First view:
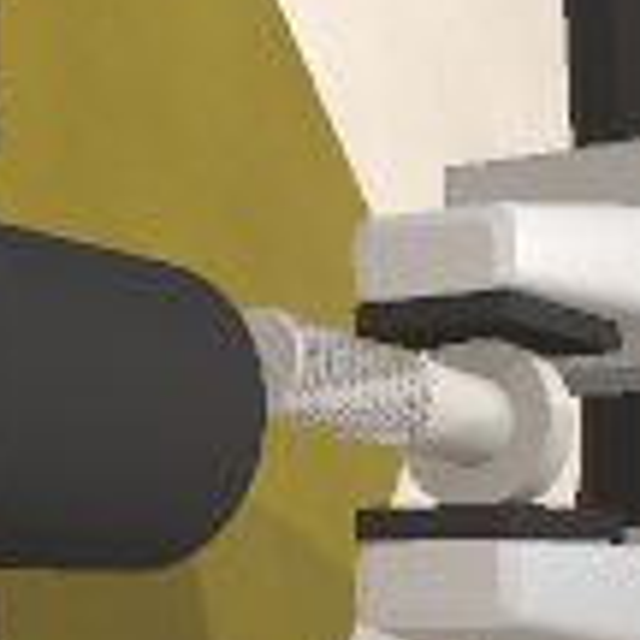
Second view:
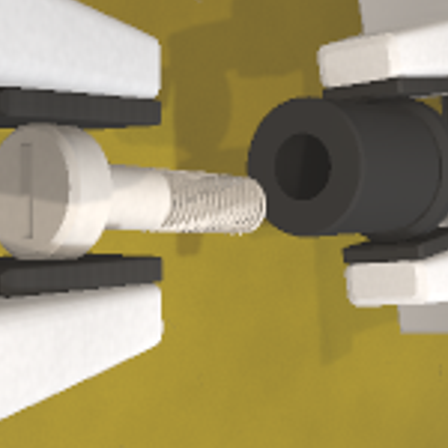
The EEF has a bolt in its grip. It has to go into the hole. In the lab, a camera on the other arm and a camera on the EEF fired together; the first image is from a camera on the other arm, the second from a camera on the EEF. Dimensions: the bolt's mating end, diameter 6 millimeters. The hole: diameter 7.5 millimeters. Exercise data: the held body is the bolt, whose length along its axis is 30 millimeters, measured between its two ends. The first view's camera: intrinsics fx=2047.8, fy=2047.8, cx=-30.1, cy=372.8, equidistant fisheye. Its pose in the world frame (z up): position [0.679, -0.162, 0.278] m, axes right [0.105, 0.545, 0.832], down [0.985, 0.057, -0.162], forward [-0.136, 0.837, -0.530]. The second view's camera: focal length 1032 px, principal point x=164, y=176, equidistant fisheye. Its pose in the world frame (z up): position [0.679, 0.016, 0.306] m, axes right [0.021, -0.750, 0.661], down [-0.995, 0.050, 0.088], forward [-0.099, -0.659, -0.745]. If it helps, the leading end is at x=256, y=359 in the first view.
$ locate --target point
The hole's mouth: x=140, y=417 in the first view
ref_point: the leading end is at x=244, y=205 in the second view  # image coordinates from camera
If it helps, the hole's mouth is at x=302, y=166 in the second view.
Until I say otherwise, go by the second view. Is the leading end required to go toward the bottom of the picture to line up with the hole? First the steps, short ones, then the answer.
Leading end at x=244, y=205, hole at x=302, y=166
Gap along the axis ≈ 10.9 mm
Pushed straight in, it lands at x=301, y=203
Its miss has a component of 37.0 px toward the bottom of the picture
Scale that way ≈ 8.98 px/mm
Offset = 37.0 / 8.98 = 4.1 mm
=> no
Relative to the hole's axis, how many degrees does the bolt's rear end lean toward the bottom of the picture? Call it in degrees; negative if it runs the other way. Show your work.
Leading end at x=244, y=205
30 mm back along its center line: x=26, y=191
If it were straight, that would be at x=25, y=211
The difference has a component of 20.2 px toward the top of the picture
At about 12.32 px/mm, that's 20.2 / 12.32 = 1.6 mm
Its rear end leans asin(1.6 / 30) = 3° that way, so its leading end points toward the bottom of the picture
=> -3
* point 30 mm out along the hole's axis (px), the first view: x=426, y=457
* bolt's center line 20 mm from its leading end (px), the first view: x=430, y=410
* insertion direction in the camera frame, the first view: [-0.66, -0.10, -0.74]
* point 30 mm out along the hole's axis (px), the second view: x=117, y=162
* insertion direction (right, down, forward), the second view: [0.65, 0.01, 0.76]
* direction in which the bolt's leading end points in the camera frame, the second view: [0.65, 0.06, 0.76]
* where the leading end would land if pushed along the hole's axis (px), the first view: x=138, y=336
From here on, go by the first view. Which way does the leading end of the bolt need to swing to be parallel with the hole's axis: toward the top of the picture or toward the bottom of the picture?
down
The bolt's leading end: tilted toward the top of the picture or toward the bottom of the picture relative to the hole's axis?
up
